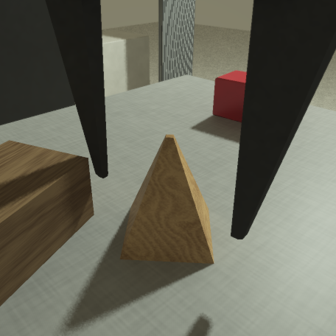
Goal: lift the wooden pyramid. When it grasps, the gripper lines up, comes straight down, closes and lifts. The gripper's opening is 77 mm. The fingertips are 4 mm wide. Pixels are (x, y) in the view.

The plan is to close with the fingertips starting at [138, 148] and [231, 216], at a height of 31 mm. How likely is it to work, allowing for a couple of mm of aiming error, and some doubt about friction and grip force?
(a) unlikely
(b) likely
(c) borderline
c
